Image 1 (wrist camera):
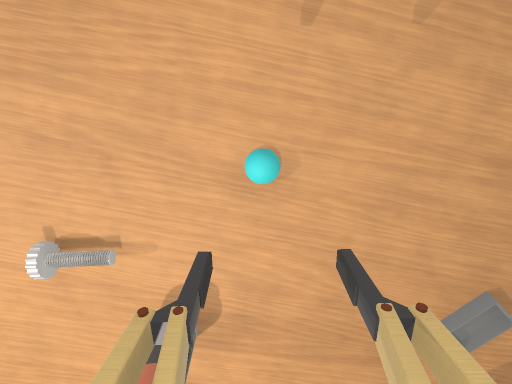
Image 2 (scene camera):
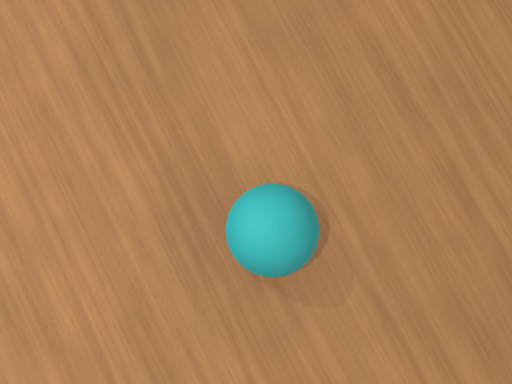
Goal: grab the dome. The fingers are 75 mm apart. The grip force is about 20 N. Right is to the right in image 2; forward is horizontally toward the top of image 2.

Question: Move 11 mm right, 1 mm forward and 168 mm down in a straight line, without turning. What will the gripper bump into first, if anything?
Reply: Nothing
